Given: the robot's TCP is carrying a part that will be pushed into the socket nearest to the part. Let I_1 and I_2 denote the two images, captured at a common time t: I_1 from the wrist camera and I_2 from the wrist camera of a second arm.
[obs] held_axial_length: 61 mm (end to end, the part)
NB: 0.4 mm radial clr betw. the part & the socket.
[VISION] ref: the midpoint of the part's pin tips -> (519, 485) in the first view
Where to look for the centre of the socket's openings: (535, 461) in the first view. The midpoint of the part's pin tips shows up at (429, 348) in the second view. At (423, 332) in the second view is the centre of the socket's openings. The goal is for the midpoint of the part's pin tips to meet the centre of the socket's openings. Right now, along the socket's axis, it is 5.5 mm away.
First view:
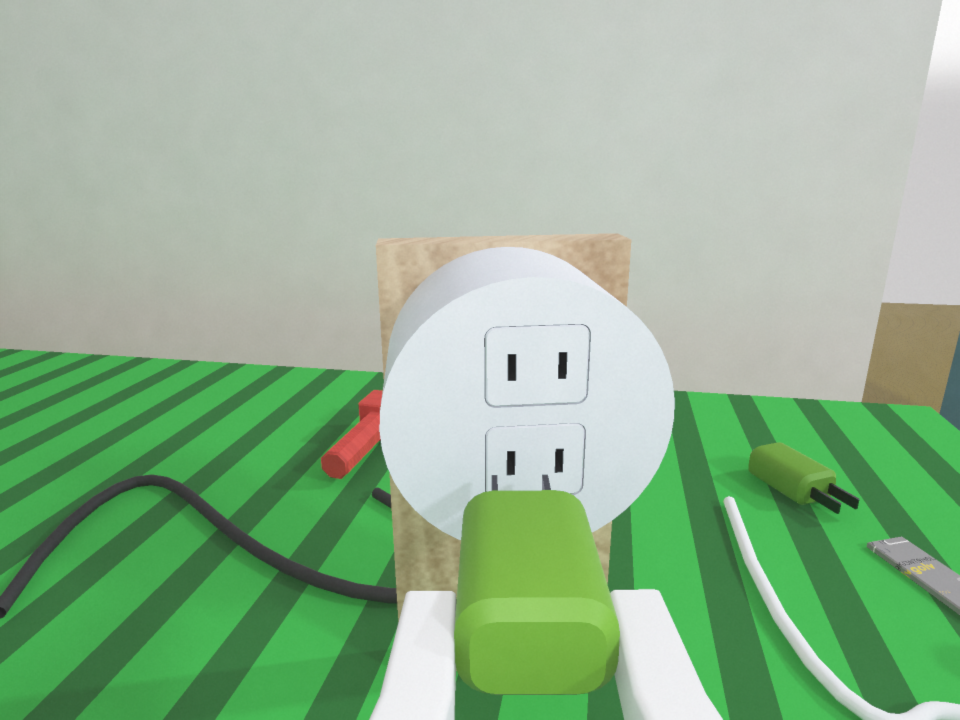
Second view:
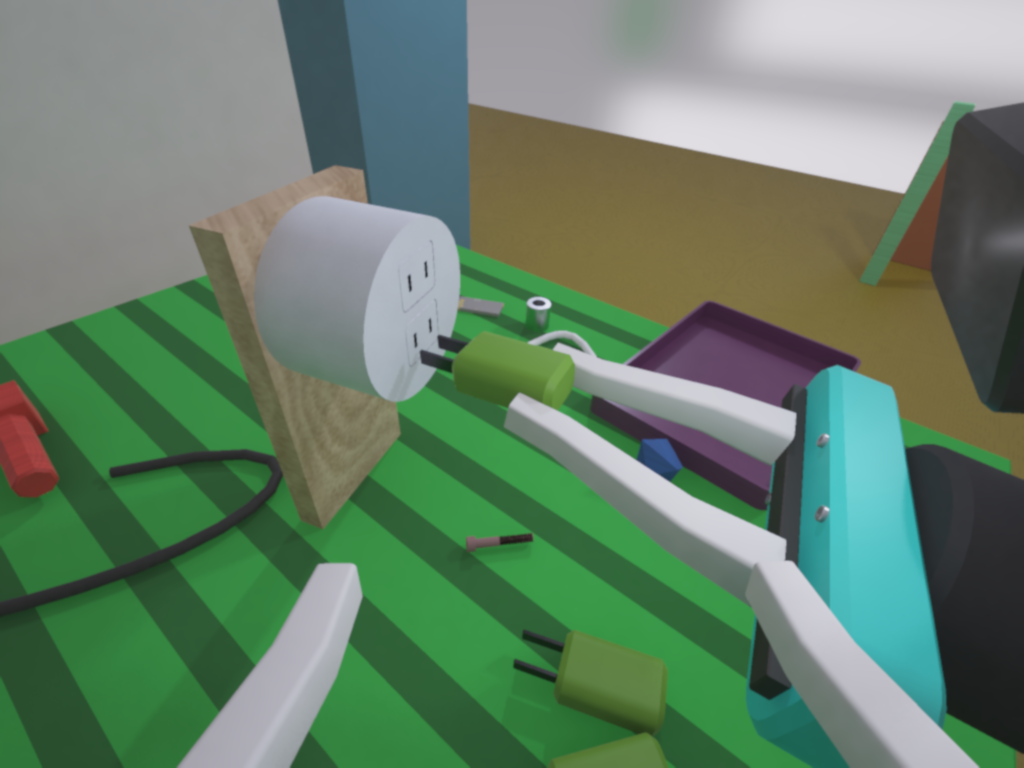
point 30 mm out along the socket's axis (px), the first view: (559, 527)
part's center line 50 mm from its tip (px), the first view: (533, 614)
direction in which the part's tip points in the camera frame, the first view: [0.01, -0.27, 0.96]
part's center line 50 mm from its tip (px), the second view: (537, 381)
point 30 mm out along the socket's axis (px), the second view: (487, 349)
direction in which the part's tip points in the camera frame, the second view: [-0.89, -0.28, 0.37]
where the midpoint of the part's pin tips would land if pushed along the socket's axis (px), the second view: (417, 345)
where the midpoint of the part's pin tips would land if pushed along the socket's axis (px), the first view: (516, 474)

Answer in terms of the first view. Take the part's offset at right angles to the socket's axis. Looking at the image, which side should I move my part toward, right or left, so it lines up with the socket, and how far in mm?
Right, 5.7 mm

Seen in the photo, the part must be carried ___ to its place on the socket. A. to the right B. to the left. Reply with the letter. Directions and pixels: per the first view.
A

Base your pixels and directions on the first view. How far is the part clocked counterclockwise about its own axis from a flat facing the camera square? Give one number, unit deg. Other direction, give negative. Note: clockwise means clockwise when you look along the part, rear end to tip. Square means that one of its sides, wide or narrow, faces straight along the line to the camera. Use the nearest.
-6

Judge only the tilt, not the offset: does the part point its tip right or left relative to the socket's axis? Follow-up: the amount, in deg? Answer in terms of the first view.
right, 5 degrees

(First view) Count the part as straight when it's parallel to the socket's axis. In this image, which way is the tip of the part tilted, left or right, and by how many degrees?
Right, 5 degrees

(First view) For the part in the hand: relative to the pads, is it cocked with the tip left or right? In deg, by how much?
right, 1 degree

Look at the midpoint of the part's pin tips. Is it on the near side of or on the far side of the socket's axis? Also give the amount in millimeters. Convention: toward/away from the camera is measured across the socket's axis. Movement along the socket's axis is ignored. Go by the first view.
far side, 1.8 mm

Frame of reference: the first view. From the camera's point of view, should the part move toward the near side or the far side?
Toward the near side.

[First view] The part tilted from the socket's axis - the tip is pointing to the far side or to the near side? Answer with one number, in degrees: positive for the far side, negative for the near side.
5

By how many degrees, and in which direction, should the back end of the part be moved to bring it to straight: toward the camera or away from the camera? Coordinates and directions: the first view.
5°, away from the camera

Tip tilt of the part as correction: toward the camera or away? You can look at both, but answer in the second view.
As correction, the tip should be tilted 7° toward the camera.

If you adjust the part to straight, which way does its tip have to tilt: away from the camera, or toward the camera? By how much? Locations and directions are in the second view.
Toward the camera, 7 degrees

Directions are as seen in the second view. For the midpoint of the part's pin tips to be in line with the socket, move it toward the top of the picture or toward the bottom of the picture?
up
